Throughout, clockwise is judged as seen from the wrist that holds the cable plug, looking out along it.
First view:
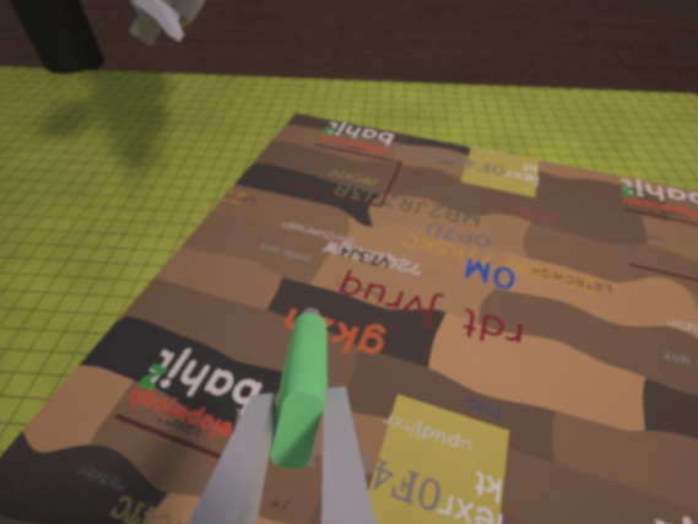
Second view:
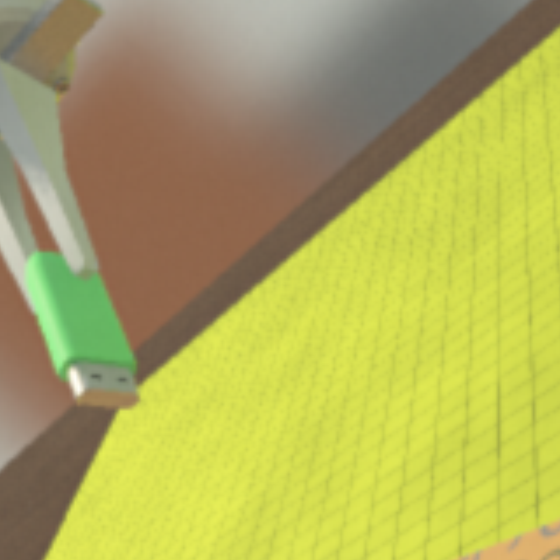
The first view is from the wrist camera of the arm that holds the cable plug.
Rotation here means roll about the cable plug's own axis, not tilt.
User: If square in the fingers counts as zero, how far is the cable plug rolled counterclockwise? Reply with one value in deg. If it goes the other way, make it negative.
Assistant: -17.7
